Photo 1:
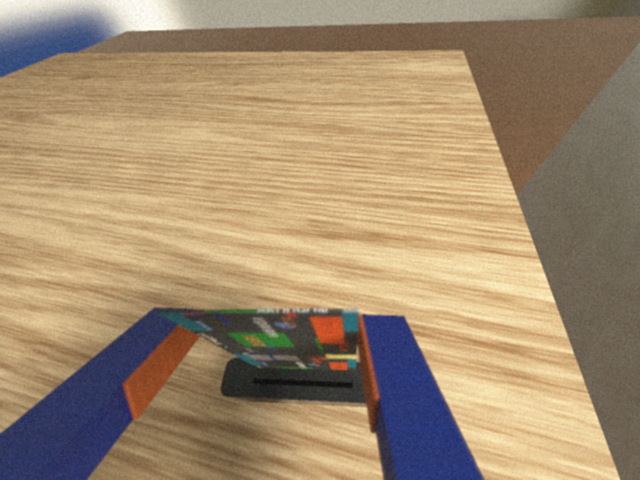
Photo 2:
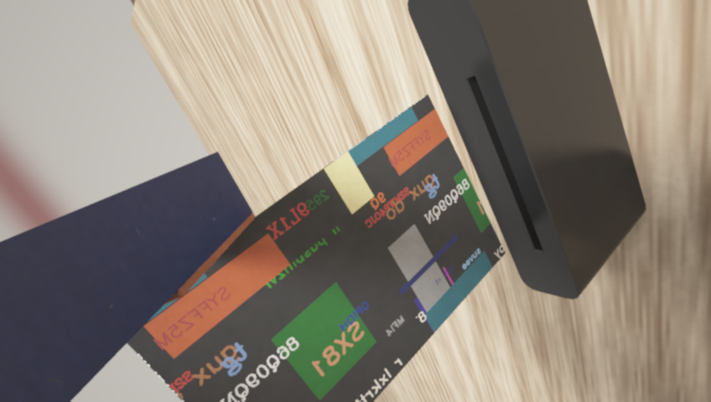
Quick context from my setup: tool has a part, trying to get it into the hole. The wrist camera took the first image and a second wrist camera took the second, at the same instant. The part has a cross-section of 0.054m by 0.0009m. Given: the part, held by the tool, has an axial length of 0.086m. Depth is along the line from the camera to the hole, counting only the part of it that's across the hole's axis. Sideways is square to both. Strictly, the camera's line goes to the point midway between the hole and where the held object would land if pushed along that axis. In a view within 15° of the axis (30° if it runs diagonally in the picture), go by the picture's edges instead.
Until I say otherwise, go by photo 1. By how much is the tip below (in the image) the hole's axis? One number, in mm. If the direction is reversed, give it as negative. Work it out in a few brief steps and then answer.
Tip at (305, 367), hole at (301, 382)
Gap along the axis ≈ 8.4 mm
Pushed straight in, it lands at (306, 370)
Its miss has a component of 12.2 px toward the top of the picture
Scale that way ≈ 2.03 px/mm
Offset = 12.2 / 2.03 = 6.0 mm
Answer: -6.0

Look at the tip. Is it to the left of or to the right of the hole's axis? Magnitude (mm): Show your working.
Tip at (305, 367), hole at (301, 382)
Gap along the axis ≈ 8.4 mm
Pushed straight in, it lands at (306, 370)
Its miss has a component of 4.7 px to the right
Scale that way ≈ 1.77 px/mm
Offset = 4.7 / 1.77 = 2.7 mm
Answer: Right, 2.7 mm

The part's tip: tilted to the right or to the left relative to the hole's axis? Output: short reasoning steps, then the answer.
Tip at (305, 367)
50 mm back along its center line: (284, 345)
If it were straight, that would be at (291, 345)
The difference has a component of 6.9 px to the left
At about 2.63 px/mm, that's 6.9 / 2.63 = 2.6 mm
Its back end leans asin(2.6 / 50) = 3° that way, so its tip points to the right
Answer: Right

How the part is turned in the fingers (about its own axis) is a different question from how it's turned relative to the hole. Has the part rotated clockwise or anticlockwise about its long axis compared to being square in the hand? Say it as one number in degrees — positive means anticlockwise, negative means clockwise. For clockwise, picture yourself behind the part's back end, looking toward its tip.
0

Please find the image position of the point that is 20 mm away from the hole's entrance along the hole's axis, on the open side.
(297, 377)

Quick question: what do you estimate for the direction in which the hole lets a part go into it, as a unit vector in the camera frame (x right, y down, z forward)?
[0.07, 0.60, 0.80]

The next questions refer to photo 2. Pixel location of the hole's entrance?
(506, 170)

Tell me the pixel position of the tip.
(468, 179)

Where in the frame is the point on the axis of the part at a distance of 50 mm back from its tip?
(340, 297)

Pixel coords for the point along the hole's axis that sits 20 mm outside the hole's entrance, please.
(462, 208)

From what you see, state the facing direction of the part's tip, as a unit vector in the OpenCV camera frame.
[0.72, -0.57, 0.39]

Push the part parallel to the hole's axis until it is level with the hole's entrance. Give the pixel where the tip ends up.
(486, 165)
